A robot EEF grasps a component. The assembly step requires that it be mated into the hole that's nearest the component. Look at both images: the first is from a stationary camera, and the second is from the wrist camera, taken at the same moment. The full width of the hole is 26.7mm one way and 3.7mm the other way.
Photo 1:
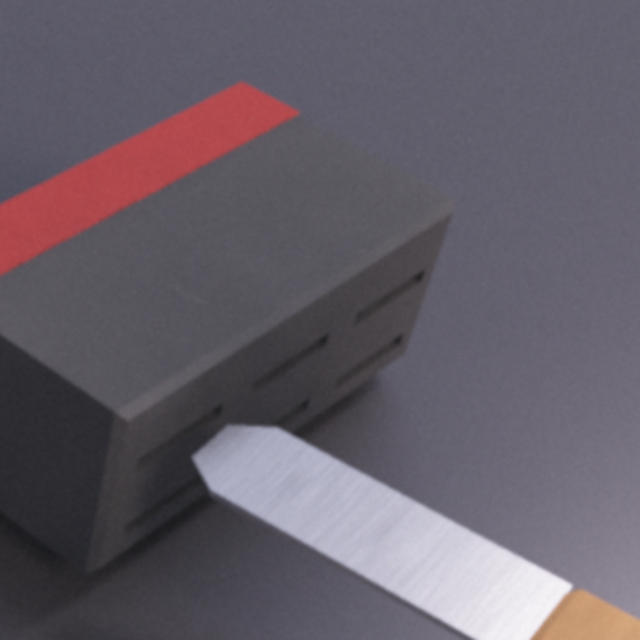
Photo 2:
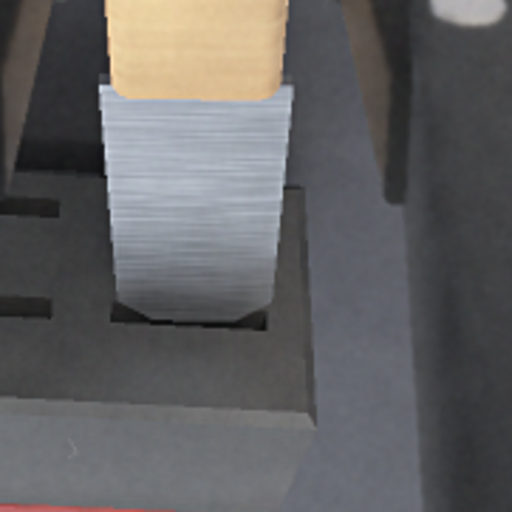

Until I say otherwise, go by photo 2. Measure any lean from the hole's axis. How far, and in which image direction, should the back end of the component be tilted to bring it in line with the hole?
6° to the right
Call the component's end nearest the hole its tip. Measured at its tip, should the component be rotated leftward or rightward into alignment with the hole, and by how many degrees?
Leftward, 6°
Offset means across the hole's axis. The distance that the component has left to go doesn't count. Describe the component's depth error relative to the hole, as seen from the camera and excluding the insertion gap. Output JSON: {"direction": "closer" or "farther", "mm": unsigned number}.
{"direction": "closer", "mm": 3.2}
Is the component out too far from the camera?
No
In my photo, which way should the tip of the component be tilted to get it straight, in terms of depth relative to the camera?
Toward the camera
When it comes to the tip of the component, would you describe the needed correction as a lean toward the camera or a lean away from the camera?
Toward
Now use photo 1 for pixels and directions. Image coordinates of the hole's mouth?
(180, 437)
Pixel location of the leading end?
(210, 442)
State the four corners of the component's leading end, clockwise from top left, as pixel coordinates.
(192, 457), (228, 425), (227, 428), (191, 460)
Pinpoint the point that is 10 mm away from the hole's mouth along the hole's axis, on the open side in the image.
(218, 462)
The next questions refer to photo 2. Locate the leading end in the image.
(194, 318)
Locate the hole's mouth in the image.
(189, 316)
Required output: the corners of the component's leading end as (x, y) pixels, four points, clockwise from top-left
(154, 315), (234, 315), (234, 320), (154, 320)
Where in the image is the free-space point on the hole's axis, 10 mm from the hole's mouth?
(196, 290)
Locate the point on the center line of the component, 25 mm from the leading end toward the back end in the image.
(195, 248)
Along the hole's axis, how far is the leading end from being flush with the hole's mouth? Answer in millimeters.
7.0 mm
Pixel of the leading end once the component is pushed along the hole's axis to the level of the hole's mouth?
(189, 335)
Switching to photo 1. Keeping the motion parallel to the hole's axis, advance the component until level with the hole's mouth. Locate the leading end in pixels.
(183, 424)
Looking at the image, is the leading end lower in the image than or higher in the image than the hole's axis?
Higher
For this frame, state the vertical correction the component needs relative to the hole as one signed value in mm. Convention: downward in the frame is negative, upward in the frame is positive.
-2.3 mm
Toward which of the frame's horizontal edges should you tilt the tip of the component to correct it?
Toward the top edge
